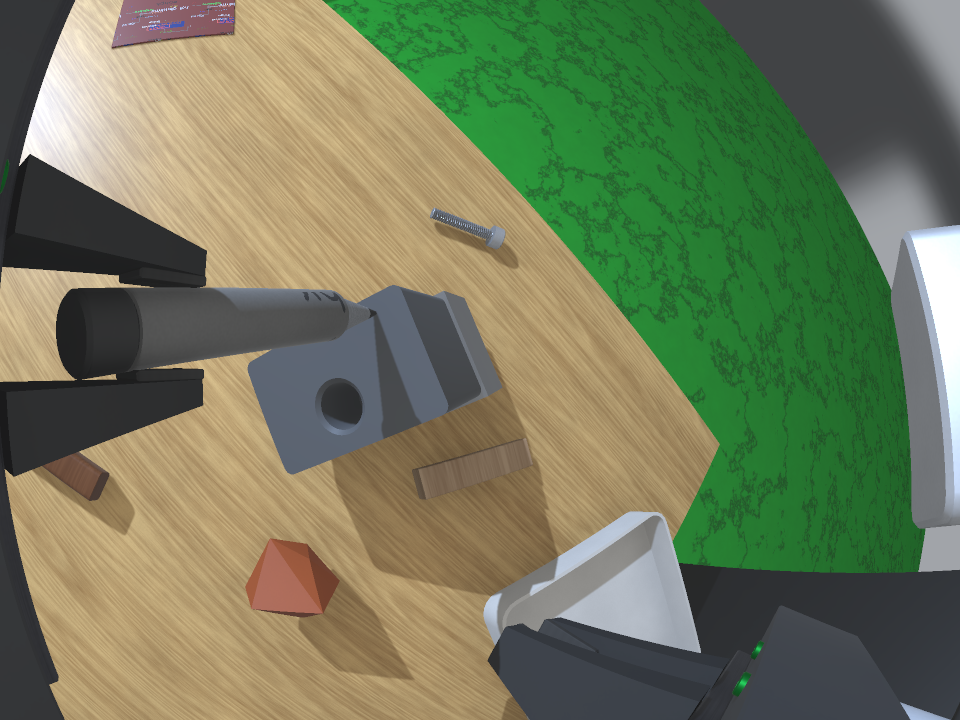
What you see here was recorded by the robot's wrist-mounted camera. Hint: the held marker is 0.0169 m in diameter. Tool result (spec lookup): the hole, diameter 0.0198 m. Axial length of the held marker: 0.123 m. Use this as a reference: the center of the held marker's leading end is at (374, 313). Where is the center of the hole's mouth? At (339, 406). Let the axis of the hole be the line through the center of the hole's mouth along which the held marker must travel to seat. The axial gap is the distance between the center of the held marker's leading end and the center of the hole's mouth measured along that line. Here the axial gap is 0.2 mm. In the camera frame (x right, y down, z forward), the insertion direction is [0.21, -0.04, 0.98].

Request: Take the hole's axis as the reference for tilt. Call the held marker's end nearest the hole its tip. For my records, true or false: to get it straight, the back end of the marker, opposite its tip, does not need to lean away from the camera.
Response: True
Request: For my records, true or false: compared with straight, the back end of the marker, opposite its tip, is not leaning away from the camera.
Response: False
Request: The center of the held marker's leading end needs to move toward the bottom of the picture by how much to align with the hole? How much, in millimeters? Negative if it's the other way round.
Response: 35.8
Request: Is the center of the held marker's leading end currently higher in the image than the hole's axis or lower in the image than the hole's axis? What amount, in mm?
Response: higher, 35.8 mm
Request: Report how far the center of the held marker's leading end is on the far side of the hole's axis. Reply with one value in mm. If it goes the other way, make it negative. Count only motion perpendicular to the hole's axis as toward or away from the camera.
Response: -20.1
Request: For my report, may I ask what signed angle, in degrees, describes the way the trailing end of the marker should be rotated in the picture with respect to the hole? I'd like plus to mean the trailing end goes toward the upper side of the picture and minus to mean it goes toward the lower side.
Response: +4°
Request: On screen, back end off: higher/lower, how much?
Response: Lower, 4°
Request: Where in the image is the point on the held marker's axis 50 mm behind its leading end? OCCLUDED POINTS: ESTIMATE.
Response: (296, 317)
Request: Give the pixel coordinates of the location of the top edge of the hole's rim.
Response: (336, 382)
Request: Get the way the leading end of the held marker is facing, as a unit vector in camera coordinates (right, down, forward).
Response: [0.27, -0.11, 0.96]
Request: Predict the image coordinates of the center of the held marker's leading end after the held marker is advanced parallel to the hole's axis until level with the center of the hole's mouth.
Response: (375, 313)
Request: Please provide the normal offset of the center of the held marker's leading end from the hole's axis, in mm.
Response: 41.0 mm
